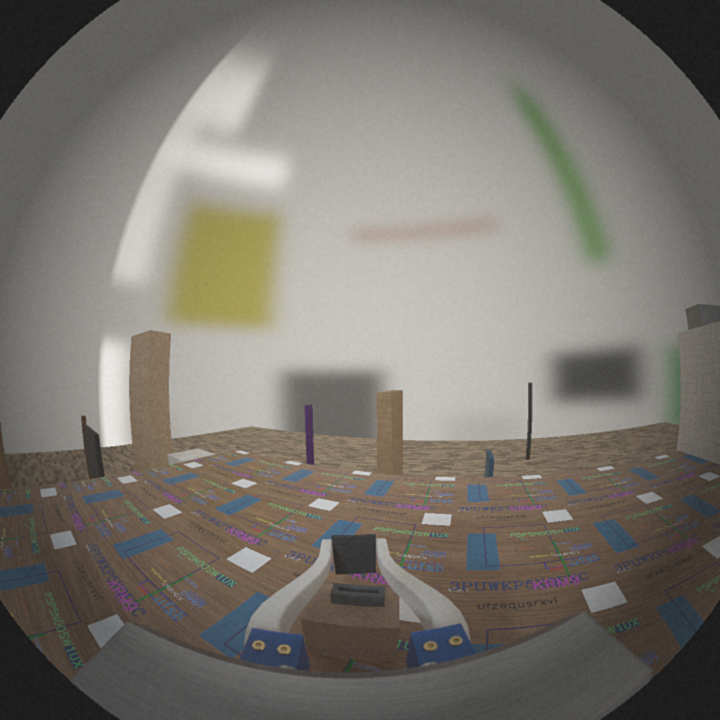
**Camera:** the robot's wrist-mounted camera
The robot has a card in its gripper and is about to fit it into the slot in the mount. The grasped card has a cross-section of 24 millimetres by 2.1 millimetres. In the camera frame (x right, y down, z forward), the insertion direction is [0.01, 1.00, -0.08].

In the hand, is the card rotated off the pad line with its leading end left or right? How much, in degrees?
right, 1 degree

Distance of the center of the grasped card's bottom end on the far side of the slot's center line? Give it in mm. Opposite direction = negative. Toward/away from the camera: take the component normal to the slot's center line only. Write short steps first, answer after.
Leading end at (355, 573), slot at (358, 590)
Gap along the axis ≈ 13.8 mm
Pushed straight in, it lands at (356, 588)
Its miss has a component of 2.2 px farther from the camera
Scale that way ≈ 1.01 px/mm
Offset = 2.2 / 1.01 = 2.2 mm
Answer: 2.2

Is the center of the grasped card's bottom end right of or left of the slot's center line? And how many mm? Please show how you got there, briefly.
Leading end at (355, 573), slot at (358, 590)
Gap along the axis ≈ 13.8 mm
Pushed straight in, it lands at (356, 588)
Its miss has a component of 2.0 px left
Scale that way ≈ 1.64 px/mm
Offset = 2.0 / 1.64 = 1.2 mm
Answer: left, 1.2 mm

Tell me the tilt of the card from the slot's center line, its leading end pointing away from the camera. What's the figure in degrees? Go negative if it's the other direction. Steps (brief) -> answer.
If it were straight, the card would be seen about 49° from end-on
It's seen about 42° from end-on
Its top leans 49 - 42 = 7° closer to the camera, so its leading end points farther from the camera
Answer: 7

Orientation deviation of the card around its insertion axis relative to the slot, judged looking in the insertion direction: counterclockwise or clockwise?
counterclockwise

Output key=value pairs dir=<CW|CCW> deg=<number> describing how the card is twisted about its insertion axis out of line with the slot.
dir=CCW deg=9

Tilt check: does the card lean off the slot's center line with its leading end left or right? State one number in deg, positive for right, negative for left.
1

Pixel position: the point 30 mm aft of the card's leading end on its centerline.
(353, 538)

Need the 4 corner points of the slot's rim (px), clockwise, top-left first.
(338, 586), (379, 589), (379, 593), (337, 590)

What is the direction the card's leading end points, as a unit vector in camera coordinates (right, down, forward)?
[0.03, 1.00, 0.04]

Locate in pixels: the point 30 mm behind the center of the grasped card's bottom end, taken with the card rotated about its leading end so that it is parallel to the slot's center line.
(354, 534)

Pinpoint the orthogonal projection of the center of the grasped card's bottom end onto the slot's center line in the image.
(357, 575)
